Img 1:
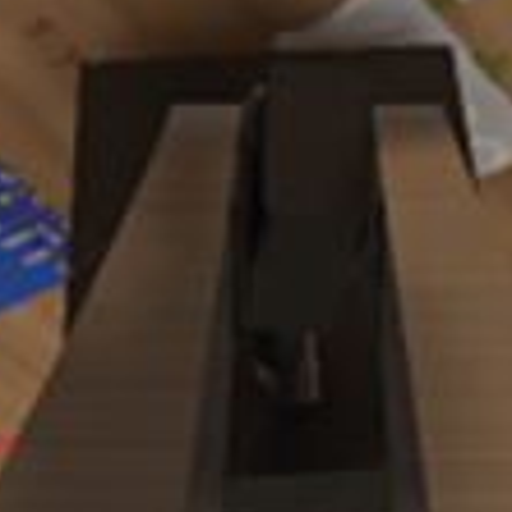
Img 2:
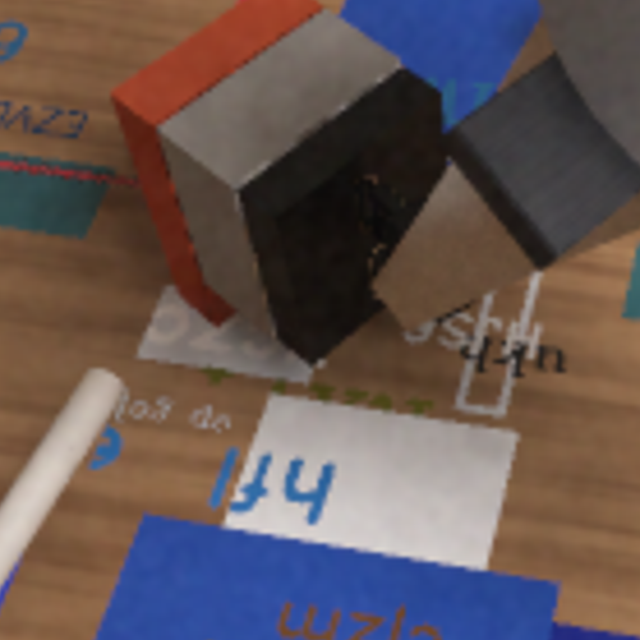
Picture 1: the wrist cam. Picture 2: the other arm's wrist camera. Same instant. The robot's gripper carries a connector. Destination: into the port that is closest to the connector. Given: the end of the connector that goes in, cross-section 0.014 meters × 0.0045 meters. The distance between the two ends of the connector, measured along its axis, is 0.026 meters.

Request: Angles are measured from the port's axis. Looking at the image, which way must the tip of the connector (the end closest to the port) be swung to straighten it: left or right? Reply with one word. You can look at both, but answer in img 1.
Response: right
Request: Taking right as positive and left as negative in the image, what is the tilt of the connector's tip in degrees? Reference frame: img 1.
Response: -9.1°
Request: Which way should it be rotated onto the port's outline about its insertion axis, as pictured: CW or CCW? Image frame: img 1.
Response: CCW
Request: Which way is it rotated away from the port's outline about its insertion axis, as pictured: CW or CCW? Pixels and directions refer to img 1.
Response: CW
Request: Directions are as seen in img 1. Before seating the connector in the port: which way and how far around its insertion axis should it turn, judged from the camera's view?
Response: counterclockwise 3.9°
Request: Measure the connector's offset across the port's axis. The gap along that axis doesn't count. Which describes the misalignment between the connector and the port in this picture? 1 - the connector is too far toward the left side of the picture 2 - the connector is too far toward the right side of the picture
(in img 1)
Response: 1
